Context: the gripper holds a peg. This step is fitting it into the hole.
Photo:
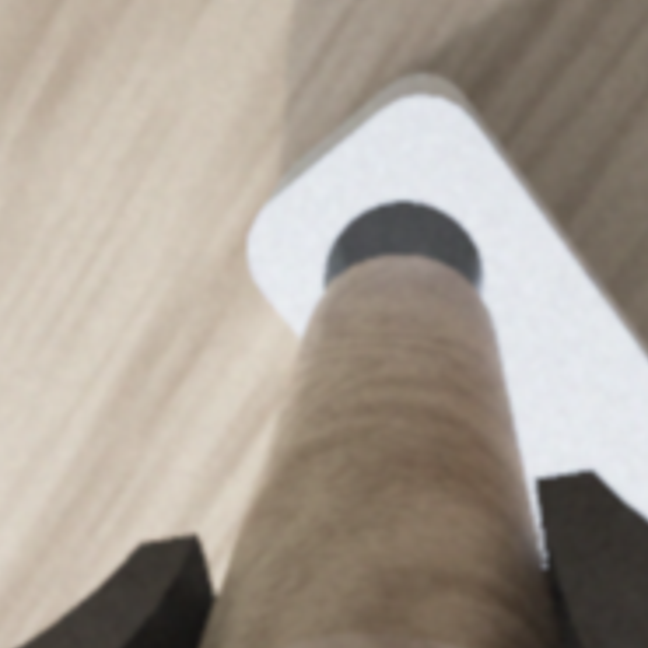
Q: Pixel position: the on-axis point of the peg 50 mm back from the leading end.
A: (392, 497)
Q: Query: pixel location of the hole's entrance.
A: (403, 283)
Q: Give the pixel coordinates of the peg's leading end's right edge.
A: (499, 355)
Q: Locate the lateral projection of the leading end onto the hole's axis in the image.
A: (400, 355)
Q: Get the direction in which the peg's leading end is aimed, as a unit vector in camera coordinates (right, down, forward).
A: [0.04, -0.39, 0.92]
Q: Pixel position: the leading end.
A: (400, 354)
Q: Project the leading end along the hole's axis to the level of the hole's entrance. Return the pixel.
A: (403, 282)
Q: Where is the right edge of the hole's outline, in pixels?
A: (485, 283)
